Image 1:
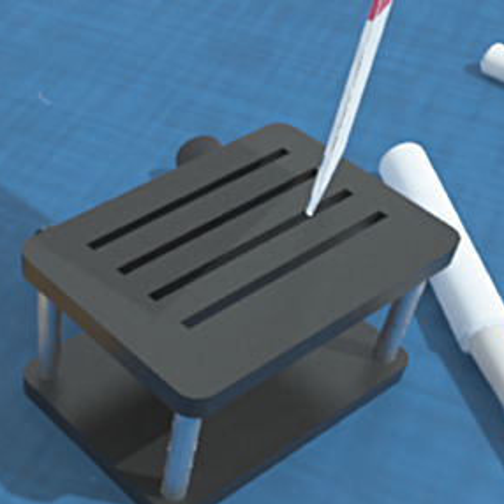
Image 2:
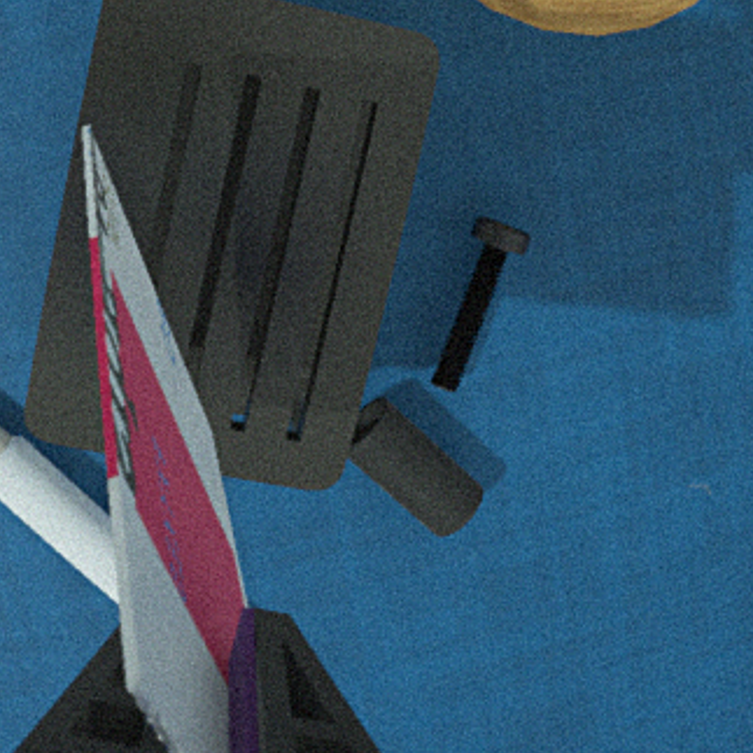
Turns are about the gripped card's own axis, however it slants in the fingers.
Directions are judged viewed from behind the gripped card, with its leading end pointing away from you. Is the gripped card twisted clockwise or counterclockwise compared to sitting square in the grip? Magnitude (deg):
Counterclockwise, 28°
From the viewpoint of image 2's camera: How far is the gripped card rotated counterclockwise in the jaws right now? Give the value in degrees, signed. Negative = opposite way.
+28
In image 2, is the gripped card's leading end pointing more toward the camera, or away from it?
Away
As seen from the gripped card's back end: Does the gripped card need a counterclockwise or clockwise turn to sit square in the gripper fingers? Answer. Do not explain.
Clockwise
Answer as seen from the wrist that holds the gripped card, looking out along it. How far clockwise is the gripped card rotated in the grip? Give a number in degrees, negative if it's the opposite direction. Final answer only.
-28
